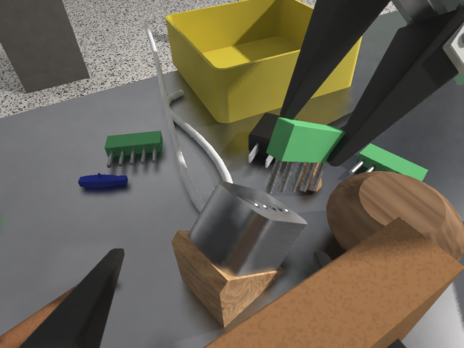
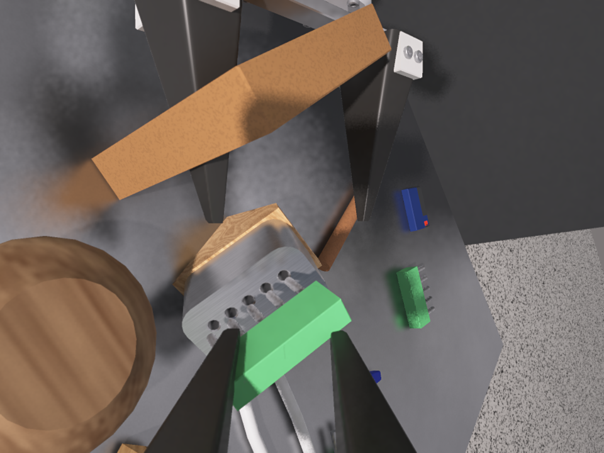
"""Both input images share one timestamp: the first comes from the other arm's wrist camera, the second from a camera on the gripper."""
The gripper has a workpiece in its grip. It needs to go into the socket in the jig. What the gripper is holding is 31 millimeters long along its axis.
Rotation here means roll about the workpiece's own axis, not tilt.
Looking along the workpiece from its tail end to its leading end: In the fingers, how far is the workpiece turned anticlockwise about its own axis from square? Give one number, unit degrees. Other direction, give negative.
29
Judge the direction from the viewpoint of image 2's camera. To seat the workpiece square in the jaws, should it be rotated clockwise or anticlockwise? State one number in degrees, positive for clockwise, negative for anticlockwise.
29
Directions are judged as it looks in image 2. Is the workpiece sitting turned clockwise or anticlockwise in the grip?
Anticlockwise
